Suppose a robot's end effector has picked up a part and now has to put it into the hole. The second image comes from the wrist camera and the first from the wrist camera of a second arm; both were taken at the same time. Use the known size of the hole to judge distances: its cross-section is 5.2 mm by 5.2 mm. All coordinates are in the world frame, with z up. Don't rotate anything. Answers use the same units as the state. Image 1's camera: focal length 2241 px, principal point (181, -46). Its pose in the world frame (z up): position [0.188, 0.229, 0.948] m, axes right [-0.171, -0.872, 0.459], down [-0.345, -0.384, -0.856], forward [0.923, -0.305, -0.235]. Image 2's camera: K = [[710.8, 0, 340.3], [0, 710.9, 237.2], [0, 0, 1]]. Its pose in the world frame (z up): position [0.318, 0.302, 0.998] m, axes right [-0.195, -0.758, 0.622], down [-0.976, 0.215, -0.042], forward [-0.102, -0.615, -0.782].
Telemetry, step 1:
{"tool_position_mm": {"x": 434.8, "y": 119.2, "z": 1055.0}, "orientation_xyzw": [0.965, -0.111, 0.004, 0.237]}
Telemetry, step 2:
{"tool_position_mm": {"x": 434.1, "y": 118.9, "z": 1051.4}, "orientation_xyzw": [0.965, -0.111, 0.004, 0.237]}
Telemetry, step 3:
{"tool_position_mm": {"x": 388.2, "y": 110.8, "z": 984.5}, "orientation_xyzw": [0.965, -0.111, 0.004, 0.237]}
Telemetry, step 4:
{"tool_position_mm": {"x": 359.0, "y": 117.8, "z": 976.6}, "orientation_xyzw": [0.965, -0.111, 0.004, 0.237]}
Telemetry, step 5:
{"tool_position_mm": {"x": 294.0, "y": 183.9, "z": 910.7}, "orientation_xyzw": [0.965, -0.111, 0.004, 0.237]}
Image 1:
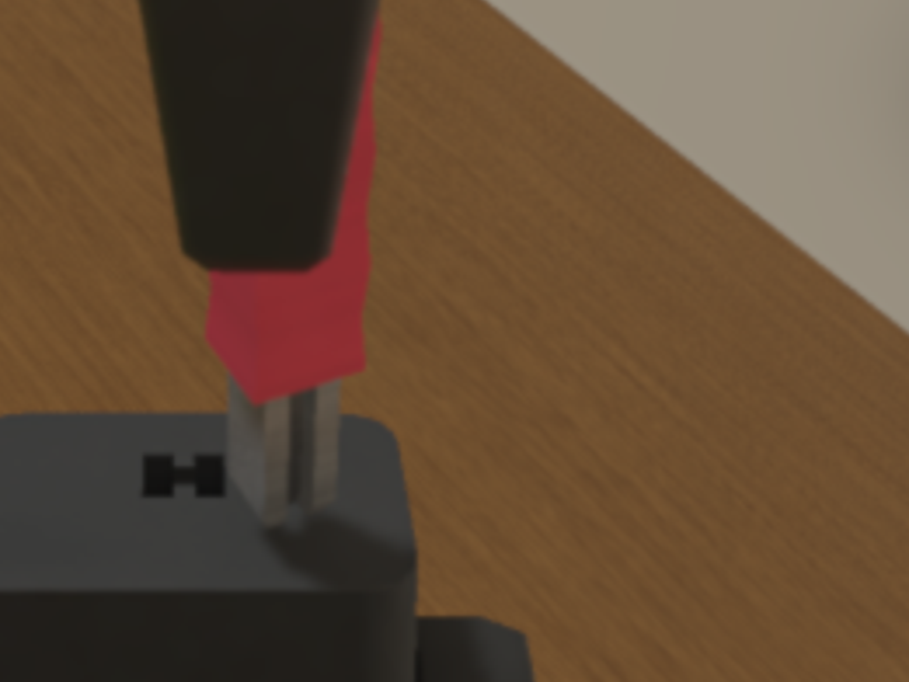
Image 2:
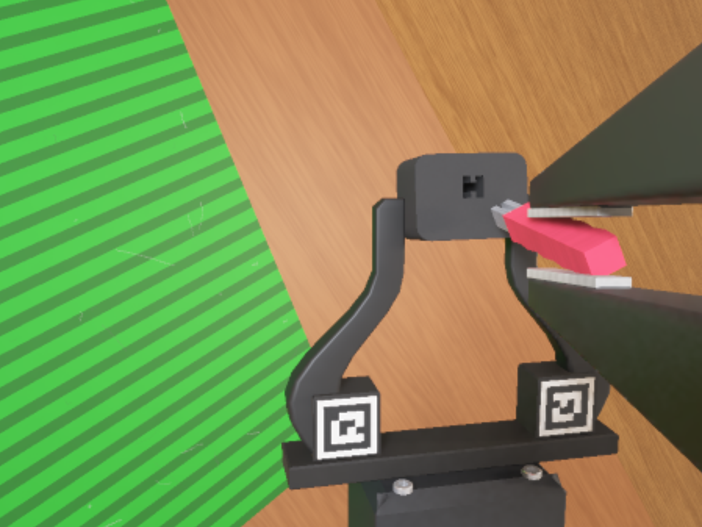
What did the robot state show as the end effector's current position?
{"x": 294.0, "y": 183.9, "z": 910.7}
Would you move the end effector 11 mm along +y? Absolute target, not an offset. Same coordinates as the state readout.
{"x": 294.0, "y": 194.9, "z": 910.7}
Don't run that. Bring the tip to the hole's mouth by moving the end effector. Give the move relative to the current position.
{"x": 7.0, "y": 3.0, "z": -4.3}
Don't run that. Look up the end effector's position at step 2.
{"x": 434.1, "y": 118.9, "z": 1051.4}
